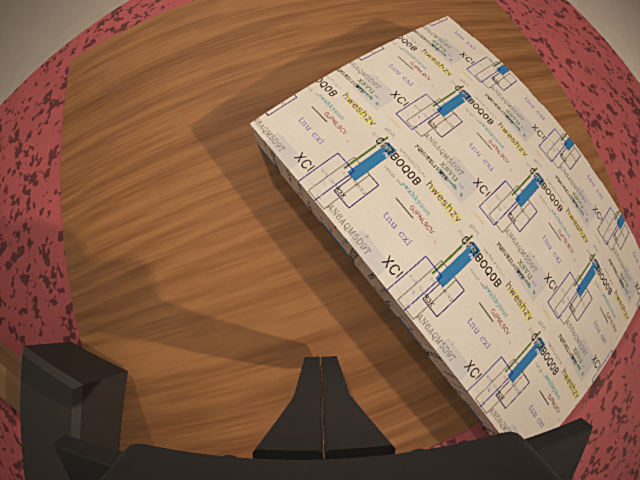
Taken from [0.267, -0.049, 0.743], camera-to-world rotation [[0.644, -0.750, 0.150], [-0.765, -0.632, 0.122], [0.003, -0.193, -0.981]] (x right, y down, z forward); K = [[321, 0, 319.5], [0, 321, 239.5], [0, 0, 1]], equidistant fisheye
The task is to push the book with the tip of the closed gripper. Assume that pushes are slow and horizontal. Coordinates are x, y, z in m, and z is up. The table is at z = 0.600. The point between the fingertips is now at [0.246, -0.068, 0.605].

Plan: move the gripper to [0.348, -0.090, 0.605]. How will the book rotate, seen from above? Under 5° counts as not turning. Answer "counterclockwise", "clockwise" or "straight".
straight

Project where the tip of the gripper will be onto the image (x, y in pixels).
[490, 222]
